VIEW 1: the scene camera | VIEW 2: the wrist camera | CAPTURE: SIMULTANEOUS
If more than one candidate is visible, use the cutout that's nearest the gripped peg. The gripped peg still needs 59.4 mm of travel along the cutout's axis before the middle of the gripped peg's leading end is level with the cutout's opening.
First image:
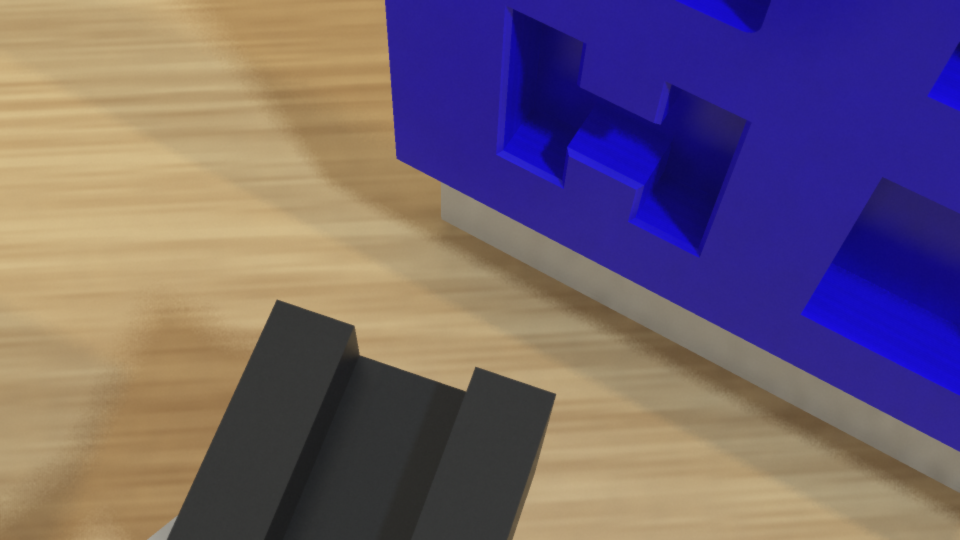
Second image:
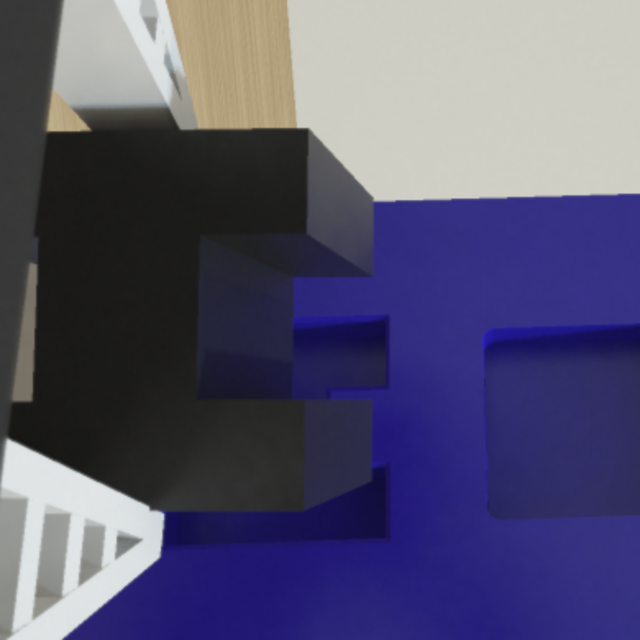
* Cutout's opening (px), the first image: x=609, y=140
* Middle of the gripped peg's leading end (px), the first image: x=417, y=393
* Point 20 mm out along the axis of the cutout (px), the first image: x=553, y=224
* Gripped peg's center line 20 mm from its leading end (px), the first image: x=369, y=517
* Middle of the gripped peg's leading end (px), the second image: x=232, y=338
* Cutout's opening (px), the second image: x=274, y=429
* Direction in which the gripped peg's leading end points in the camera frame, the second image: [0.04, 0.11, 0.99]
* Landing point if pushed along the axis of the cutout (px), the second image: x=301, y=416
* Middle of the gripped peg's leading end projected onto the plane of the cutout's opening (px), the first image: x=600, y=118
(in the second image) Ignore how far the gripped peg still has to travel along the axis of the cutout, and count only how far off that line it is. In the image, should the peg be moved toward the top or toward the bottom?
Bottom
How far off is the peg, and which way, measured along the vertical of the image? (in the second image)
2 mm toward the top
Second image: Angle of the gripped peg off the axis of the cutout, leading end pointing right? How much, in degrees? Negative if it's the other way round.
3
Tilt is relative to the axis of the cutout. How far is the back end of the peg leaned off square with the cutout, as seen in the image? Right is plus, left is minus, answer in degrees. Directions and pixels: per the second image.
-3°
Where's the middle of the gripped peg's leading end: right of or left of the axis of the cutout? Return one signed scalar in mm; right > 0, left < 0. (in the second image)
5
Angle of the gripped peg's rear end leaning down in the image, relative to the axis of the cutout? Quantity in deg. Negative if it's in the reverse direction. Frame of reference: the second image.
12
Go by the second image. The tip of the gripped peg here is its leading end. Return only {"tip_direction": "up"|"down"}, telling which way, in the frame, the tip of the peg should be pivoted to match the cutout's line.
{"tip_direction": "down"}
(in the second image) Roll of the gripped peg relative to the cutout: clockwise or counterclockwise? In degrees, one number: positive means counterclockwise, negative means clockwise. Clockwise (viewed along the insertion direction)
-2
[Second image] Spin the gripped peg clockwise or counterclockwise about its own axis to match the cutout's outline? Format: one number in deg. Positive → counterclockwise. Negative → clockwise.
2
